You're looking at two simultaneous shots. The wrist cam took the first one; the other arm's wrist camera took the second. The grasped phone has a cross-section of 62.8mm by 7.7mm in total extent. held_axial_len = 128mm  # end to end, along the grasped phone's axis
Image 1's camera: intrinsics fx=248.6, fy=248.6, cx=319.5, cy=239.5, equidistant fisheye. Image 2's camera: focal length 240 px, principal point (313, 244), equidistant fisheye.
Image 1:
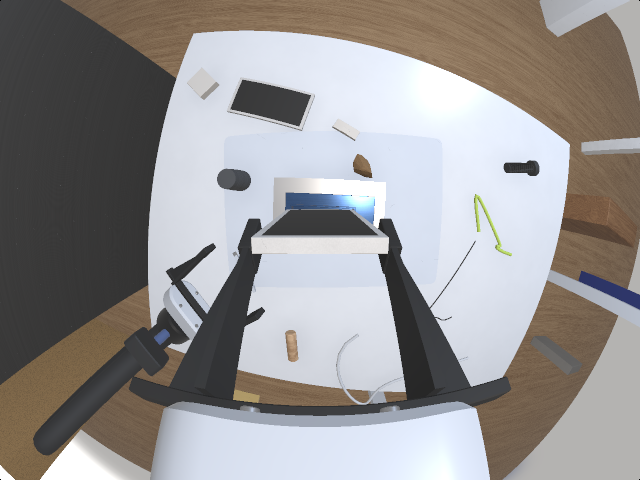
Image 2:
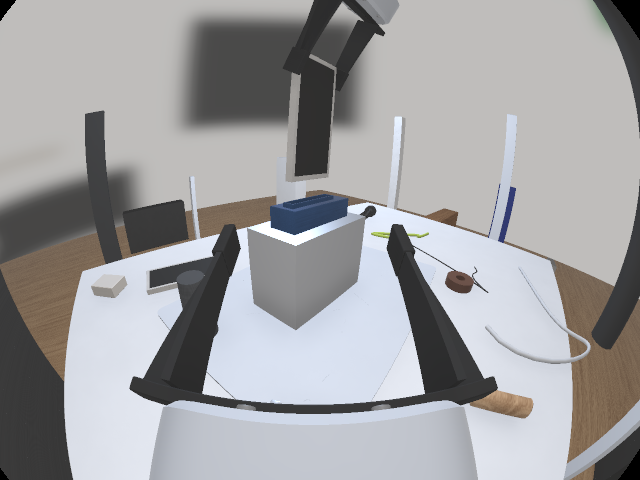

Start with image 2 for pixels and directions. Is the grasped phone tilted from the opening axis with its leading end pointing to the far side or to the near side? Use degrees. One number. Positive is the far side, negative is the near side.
1
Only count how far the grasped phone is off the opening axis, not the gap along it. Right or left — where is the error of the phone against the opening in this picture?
Left
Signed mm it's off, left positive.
2.3 mm
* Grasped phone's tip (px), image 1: (319, 213)
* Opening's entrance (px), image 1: (322, 212)
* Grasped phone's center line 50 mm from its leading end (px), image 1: (319, 220)
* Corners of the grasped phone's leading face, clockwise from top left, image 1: (287, 209), (352, 209), (352, 217), (287, 217)
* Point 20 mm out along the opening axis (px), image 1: (323, 213)
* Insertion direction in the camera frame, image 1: [0.00, -0.19, 0.98]
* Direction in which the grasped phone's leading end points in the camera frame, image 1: [0.00, -0.22, 0.98]
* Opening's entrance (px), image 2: (310, 198)
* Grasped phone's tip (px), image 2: (308, 179)
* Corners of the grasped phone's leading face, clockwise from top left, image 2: (285, 181), (322, 176), (328, 177), (291, 182)
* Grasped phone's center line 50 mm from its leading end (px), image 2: (312, 130)
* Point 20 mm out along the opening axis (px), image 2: (311, 179)
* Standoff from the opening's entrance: 20.9 mm
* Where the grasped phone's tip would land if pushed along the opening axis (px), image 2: (308, 198)
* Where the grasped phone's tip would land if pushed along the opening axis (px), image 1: (319, 211)
